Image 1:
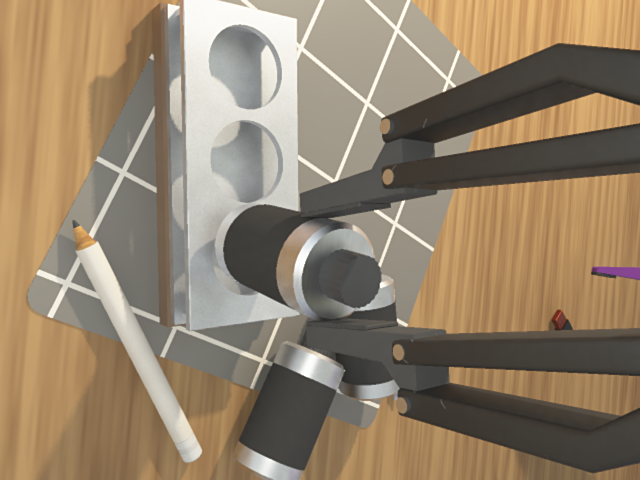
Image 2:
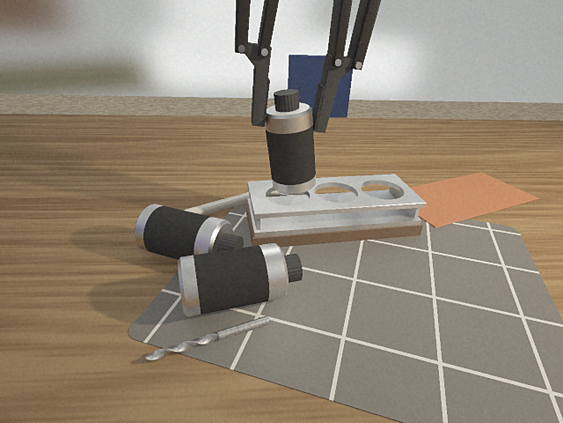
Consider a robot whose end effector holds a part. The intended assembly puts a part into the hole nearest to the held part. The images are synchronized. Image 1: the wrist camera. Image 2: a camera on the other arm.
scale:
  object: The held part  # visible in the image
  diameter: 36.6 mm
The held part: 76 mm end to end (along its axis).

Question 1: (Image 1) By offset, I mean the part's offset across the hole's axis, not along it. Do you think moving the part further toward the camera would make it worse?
Yes

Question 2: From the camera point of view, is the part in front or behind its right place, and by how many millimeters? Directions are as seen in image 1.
In front, 4 mm

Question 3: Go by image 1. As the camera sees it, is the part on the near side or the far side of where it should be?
the near side

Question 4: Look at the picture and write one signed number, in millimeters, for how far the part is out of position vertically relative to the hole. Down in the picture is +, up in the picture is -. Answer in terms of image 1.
-6 mm

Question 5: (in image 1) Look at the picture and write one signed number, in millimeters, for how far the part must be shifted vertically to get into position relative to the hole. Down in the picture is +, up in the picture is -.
+6 mm

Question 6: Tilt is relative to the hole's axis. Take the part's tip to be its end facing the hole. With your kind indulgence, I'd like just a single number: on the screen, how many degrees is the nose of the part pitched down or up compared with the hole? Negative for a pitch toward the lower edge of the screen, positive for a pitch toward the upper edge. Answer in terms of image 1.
+8°

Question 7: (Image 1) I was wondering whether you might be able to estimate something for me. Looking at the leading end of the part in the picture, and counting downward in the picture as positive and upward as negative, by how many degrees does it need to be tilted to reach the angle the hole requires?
+8°
